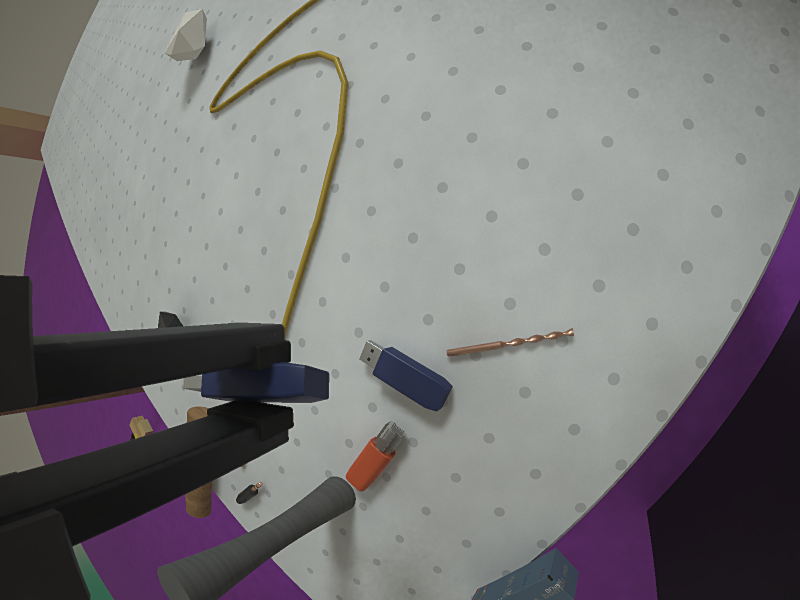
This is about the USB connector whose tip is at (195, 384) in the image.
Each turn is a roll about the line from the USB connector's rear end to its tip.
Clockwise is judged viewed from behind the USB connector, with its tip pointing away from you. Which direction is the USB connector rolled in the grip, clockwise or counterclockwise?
Clockwise
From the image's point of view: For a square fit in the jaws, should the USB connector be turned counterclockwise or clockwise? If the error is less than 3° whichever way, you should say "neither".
Counterclockwise
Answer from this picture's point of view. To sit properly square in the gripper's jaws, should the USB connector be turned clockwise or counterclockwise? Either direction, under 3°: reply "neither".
Counterclockwise
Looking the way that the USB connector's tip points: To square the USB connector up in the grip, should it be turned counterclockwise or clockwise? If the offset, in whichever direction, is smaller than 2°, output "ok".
Counterclockwise
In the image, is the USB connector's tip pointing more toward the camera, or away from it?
Away
